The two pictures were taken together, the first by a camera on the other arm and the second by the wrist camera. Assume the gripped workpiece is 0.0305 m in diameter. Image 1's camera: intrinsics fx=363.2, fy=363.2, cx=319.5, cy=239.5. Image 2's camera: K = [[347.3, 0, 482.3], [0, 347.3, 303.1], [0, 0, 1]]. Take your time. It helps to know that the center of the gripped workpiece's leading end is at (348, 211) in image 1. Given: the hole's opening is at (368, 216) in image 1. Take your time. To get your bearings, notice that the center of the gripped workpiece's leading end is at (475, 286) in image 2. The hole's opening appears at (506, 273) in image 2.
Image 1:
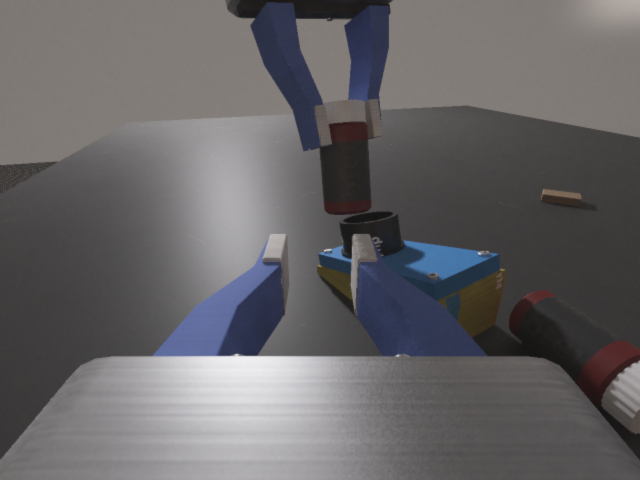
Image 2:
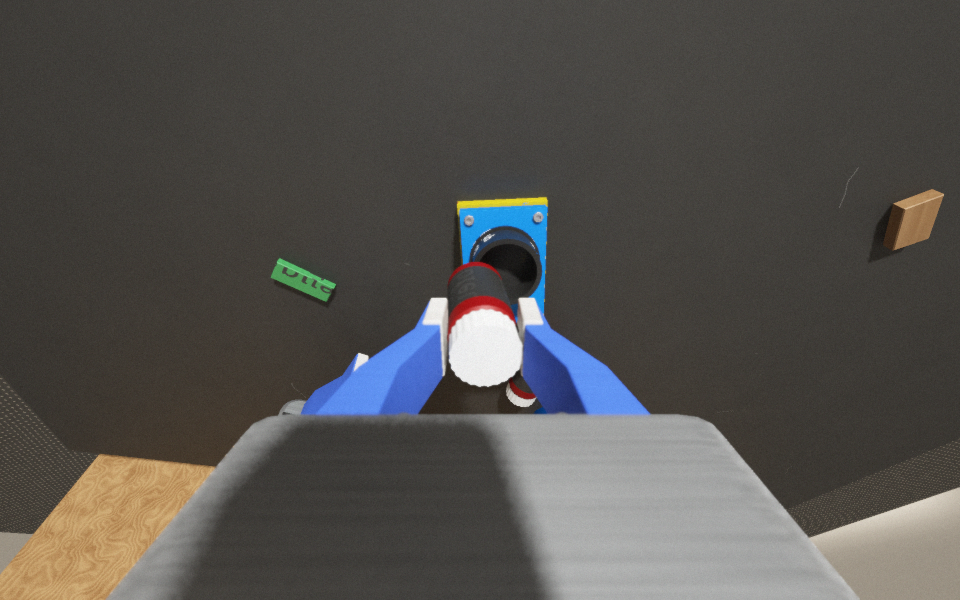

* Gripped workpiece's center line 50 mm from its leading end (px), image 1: (342, 131)
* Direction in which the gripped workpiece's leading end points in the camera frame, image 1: [0.08, 0.97, 0.21]
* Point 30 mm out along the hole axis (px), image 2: (511, 294)
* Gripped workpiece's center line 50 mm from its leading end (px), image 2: (483, 334)
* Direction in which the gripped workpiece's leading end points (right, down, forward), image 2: [-0.09, -0.46, 0.89]
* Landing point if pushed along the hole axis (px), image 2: (475, 281)
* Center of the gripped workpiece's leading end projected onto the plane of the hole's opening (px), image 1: (349, 223)

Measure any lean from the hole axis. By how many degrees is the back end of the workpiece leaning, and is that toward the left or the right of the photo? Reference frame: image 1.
5.0°, toward the right.

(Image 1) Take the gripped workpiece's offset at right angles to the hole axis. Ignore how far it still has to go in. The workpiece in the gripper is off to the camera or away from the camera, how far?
To the camera, 14.0 mm.

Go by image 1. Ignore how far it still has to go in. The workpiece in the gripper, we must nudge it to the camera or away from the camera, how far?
Away from the camera, 14.0 mm.

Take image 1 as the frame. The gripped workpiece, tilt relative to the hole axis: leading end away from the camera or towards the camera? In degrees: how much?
Towards, 0.8°

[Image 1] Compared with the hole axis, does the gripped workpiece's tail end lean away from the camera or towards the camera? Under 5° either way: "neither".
neither

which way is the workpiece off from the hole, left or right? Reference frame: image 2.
left

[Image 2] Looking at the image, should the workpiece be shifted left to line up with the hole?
No
